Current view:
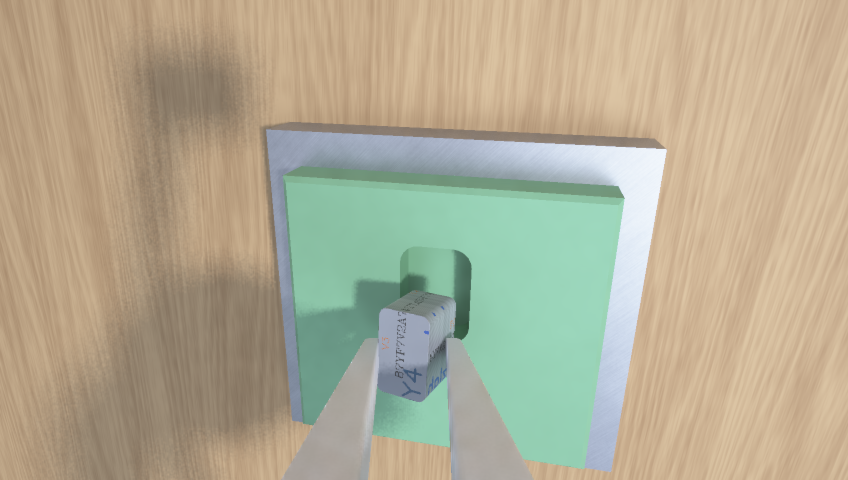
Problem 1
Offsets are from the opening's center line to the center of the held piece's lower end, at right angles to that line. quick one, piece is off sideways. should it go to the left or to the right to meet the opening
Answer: to the left
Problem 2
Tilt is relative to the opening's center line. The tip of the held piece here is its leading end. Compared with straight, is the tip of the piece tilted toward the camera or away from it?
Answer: The tip is tilted 3° away from the camera.
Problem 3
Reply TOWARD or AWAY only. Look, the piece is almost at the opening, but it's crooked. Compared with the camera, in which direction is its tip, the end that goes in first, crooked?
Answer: AWAY
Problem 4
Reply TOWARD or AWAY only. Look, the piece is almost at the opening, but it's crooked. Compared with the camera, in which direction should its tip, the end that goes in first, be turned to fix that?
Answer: TOWARD
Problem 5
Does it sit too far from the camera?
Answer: Yes.
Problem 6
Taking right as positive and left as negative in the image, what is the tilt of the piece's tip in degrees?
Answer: 15°
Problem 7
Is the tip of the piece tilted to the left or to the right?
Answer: The tip is tilted to the right.
